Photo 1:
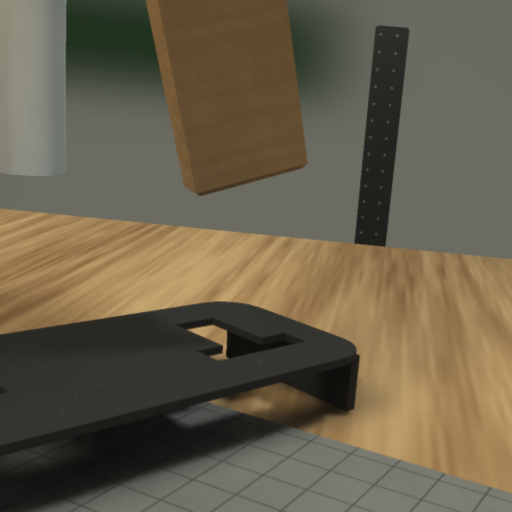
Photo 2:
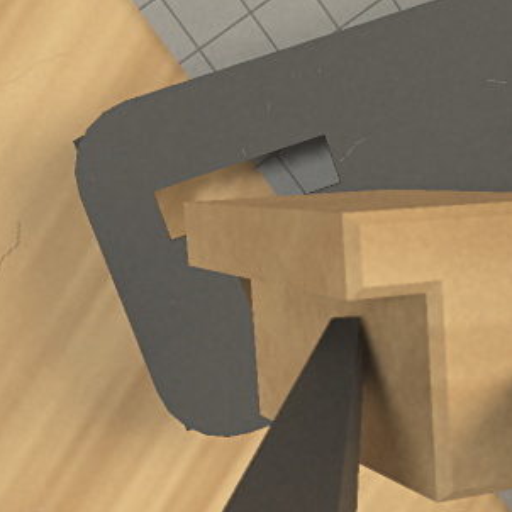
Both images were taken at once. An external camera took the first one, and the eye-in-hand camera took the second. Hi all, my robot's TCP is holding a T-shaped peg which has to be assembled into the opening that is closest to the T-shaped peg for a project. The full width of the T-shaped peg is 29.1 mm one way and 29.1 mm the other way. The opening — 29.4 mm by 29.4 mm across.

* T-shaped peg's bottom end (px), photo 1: [230, 171]
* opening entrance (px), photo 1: [227, 335]
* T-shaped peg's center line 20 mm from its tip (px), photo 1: [215, 89]
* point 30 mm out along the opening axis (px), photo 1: [233, 222]
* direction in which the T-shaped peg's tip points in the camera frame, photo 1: [0.13, 0.87, 0.47]
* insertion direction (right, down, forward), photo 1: [-0.08, 0.95, 0.31]
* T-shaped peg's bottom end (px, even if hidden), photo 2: [294, 302]
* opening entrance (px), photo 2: [269, 246]
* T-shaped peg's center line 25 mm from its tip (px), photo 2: [365, 320]
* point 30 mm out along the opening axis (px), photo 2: [283, 273]
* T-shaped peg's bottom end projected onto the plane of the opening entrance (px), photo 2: [274, 259]
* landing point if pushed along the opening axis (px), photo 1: [222, 332]
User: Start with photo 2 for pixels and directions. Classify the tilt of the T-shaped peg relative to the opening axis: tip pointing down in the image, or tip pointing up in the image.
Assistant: down
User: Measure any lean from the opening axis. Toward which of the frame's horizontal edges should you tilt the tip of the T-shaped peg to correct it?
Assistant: Toward the top edge
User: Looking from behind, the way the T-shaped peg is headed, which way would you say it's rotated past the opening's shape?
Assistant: Clockwise.
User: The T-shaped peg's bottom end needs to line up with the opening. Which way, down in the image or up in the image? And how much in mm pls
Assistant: 2.2 mm up
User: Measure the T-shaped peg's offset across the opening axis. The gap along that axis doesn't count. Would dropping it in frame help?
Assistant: No
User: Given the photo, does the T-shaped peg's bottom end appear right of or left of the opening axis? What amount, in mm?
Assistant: 0.6 mm right
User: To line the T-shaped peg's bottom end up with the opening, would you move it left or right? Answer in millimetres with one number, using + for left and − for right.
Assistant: 0.6
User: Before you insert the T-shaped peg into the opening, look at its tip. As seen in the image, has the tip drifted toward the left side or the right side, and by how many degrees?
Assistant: The left side, 15.1 degrees
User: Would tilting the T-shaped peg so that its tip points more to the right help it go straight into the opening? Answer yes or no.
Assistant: yes
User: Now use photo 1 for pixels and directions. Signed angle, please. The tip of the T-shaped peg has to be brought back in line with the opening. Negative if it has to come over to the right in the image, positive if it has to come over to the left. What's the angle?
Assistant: 12.5°
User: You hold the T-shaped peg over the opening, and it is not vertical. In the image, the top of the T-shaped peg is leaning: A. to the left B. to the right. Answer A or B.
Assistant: A
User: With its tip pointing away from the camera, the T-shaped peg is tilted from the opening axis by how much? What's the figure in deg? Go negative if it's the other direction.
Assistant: 9.4
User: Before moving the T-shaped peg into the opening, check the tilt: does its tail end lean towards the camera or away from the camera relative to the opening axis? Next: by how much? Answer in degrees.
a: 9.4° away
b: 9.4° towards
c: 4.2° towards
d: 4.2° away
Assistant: b
